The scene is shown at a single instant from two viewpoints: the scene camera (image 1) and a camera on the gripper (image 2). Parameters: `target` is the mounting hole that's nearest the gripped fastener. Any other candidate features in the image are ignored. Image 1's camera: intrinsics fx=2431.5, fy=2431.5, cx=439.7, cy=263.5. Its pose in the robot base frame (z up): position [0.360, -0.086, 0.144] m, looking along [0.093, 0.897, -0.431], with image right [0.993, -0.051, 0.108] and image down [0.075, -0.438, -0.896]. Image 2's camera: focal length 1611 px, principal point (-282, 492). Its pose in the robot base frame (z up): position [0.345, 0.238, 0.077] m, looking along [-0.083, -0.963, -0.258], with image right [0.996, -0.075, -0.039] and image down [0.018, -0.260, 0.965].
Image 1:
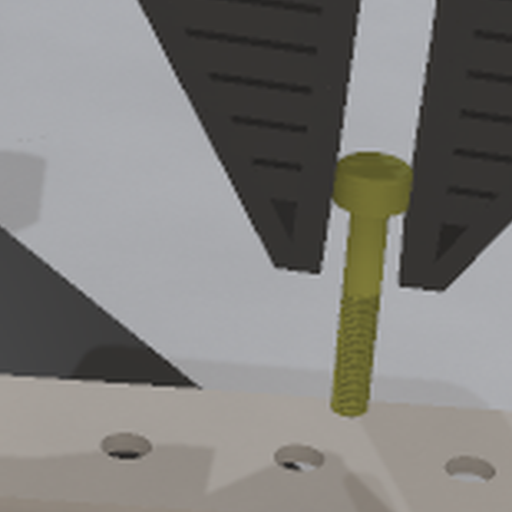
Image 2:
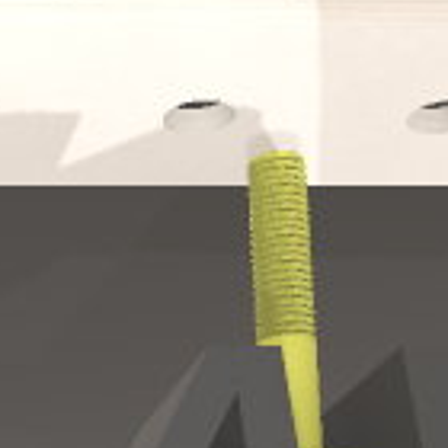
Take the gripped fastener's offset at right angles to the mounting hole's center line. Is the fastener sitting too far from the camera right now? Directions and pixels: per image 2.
No

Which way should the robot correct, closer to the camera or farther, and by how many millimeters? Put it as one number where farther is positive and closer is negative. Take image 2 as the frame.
+1.2 mm
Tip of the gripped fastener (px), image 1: (349, 408)
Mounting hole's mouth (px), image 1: (299, 457)
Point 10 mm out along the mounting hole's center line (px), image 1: (307, 371)
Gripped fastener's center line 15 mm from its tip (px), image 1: (363, 276)
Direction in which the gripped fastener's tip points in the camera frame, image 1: [-0.11, 0.90, 0.43]
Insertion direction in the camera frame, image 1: [-0.11, 0.90, 0.43]
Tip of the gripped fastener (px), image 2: (276, 162)
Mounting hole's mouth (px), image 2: (198, 117)
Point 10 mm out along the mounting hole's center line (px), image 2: (204, 243)
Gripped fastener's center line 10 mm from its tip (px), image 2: (283, 293)
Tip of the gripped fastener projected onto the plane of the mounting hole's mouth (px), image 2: (272, 101)
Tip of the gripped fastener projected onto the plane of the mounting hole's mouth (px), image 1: (344, 448)

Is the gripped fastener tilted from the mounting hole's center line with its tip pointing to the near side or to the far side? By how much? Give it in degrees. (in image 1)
0°
